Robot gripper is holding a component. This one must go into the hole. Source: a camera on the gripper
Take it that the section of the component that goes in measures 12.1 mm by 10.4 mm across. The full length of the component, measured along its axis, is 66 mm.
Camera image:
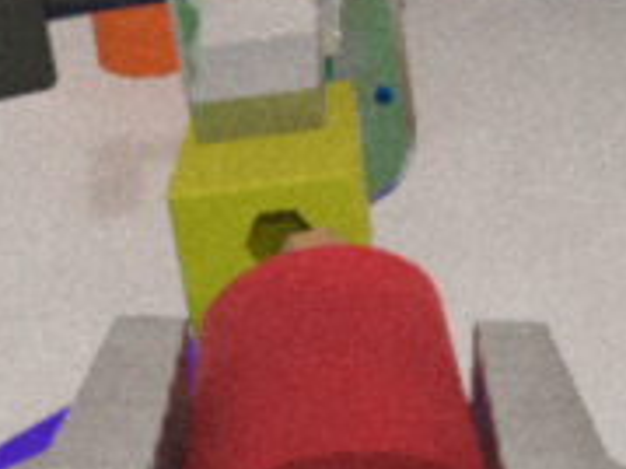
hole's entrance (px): (281, 241)
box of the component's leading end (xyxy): [277, 227, 354, 297]
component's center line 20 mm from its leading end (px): (320, 329)
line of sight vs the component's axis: 24.6°
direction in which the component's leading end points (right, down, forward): [-0.05, -0.28, 0.96]
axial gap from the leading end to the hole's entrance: 37 mm
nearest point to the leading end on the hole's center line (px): (270, 347)
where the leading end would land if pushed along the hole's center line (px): (320, 168)
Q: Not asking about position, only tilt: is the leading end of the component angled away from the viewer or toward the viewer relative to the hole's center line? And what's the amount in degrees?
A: 0.6° away
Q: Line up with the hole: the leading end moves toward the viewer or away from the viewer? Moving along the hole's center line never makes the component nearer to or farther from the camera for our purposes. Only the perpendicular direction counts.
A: away
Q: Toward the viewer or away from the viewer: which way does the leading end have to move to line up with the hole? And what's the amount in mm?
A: 14 mm away
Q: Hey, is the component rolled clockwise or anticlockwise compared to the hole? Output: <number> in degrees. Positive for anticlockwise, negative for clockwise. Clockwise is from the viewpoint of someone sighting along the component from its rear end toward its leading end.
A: 4.4
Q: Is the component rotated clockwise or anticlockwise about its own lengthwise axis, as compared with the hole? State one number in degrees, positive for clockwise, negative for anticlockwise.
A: -4.4
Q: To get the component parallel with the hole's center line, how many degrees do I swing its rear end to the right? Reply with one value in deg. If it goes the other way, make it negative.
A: -2.5
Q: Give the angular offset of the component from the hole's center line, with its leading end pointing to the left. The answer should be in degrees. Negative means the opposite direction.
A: 2.5
